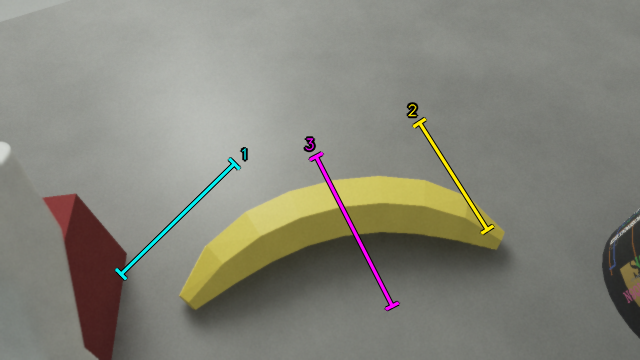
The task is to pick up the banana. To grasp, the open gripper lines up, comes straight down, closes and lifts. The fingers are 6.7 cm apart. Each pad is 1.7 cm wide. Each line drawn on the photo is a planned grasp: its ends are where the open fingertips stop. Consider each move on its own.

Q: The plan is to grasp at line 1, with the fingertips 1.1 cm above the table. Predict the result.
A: A finger hits the cube on the way in.

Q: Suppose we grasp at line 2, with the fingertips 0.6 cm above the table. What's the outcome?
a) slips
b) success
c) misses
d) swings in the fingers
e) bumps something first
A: e
